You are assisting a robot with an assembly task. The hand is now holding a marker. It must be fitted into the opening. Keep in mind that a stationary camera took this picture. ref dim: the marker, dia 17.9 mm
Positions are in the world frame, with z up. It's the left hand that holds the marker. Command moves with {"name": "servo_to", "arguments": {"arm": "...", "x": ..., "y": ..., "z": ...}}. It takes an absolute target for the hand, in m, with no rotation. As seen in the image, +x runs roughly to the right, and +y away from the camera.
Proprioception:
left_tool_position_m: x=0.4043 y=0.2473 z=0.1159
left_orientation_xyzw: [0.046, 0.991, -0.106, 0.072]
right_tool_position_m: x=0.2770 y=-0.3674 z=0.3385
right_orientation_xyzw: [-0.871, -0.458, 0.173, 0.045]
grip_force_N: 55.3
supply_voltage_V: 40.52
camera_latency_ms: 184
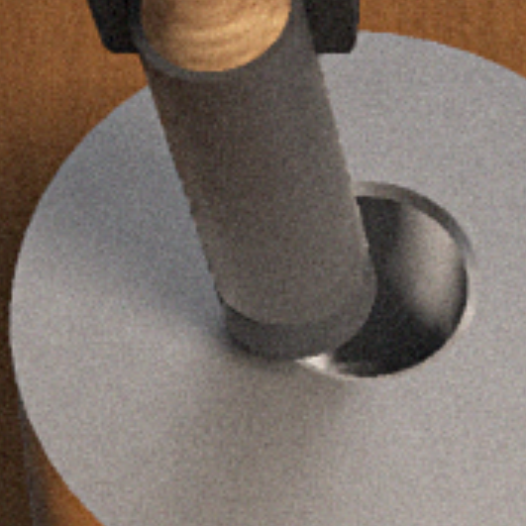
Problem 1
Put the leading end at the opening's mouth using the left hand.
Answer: {"name": "servo_to", "arguments": {"arm": "left", "x": 0.4117, "y": 0.2518, "z": 0.1117}}
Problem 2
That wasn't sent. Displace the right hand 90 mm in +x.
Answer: {"name": "servo_to", "arguments": {"arm": "right", "x": 0.3670, "y": -0.3674, "z": 0.3385}}
